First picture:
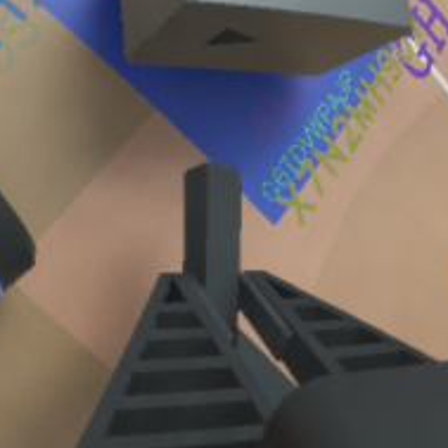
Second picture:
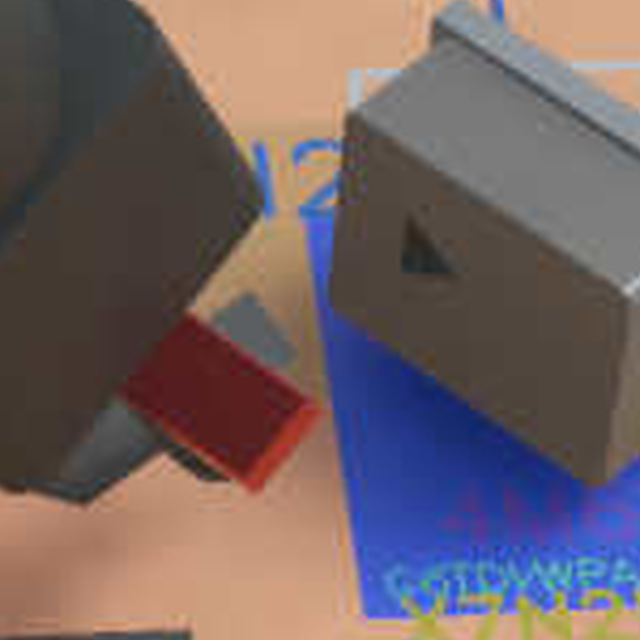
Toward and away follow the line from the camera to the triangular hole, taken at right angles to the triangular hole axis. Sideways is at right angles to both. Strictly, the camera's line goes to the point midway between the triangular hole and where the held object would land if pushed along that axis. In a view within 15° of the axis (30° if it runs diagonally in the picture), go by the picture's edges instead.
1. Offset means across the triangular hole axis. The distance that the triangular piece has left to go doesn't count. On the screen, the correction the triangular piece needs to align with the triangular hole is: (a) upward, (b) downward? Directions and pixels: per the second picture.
(b) downward
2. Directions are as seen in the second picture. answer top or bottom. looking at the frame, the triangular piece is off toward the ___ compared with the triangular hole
top
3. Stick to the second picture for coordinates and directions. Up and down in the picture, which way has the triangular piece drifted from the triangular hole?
Up
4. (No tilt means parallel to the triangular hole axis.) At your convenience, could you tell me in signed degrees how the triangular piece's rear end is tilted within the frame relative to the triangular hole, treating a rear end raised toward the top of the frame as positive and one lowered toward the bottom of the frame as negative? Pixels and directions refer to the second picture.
+2.9°
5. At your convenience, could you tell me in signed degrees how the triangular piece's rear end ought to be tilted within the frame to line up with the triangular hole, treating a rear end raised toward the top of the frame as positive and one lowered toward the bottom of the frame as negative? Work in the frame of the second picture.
-2.9°
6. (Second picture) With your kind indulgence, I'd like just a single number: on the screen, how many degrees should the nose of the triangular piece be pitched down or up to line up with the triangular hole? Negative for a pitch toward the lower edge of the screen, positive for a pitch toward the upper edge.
+2.9°
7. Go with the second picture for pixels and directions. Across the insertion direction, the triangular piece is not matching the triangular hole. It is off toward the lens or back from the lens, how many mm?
Back from the lens, 3.0 mm.
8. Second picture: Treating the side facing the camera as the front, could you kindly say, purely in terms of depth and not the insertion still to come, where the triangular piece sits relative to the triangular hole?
Behind it
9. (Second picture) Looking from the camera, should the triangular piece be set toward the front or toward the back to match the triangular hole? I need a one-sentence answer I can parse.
It should be set toward the front.
